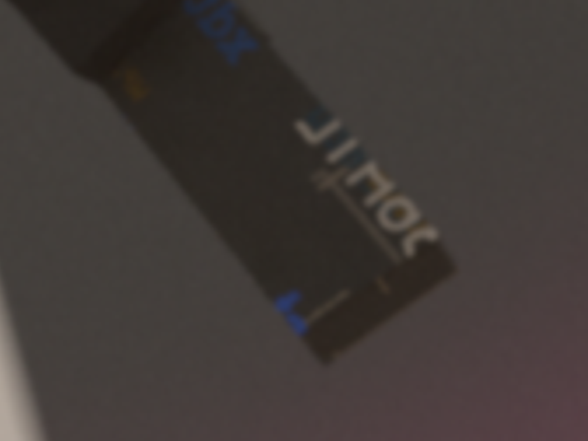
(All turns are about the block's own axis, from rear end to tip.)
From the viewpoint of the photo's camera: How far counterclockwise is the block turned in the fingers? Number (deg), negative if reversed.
-16.0

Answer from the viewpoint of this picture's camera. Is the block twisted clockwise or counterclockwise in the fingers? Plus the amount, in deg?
Clockwise, 16.0 deg

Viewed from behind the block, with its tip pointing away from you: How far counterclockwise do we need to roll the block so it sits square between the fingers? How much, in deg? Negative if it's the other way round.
-16.0
